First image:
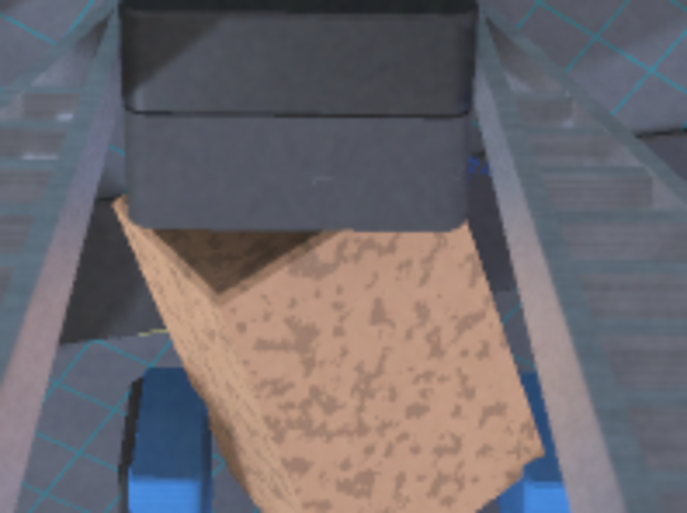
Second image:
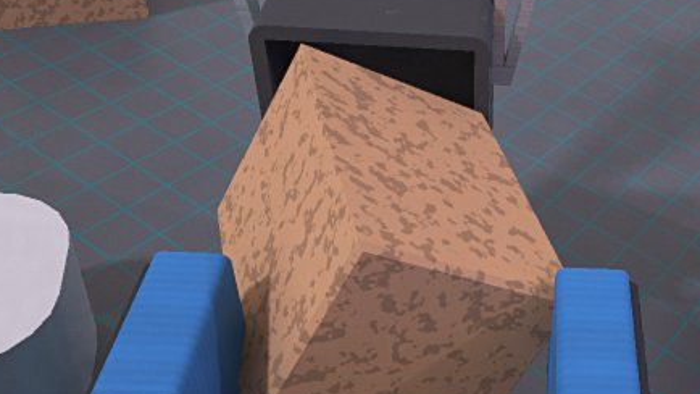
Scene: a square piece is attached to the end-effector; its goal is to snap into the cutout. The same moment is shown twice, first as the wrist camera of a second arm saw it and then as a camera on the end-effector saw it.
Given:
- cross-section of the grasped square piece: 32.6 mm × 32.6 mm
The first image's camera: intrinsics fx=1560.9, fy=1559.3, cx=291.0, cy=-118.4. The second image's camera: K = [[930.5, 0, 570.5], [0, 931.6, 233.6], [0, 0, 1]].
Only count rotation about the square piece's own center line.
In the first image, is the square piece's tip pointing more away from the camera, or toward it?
toward
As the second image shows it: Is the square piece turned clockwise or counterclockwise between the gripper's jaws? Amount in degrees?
clockwise, 30°
